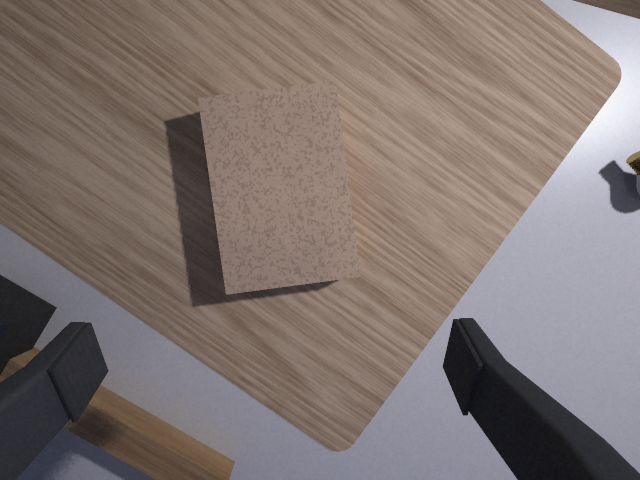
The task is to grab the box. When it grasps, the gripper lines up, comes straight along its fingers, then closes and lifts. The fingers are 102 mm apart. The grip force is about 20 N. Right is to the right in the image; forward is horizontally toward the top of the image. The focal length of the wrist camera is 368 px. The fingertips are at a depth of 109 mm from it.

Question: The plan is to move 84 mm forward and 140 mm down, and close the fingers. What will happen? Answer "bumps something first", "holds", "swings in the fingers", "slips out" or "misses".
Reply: bumps something first

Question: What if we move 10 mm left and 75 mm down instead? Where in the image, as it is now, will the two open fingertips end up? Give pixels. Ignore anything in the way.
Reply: (166, 296) and (371, 294)

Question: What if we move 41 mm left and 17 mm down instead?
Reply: (5, 331) and (311, 328)

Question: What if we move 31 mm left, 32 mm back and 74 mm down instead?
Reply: (123, 361) and (330, 359)

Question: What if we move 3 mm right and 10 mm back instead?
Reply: (112, 380) and (456, 375)

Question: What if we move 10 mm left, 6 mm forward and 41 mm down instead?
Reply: (134, 298) and (386, 296)

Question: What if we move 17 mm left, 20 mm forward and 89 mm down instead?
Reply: (162, 253) and (354, 252)

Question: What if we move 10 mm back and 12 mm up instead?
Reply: (75, 399) and (463, 393)
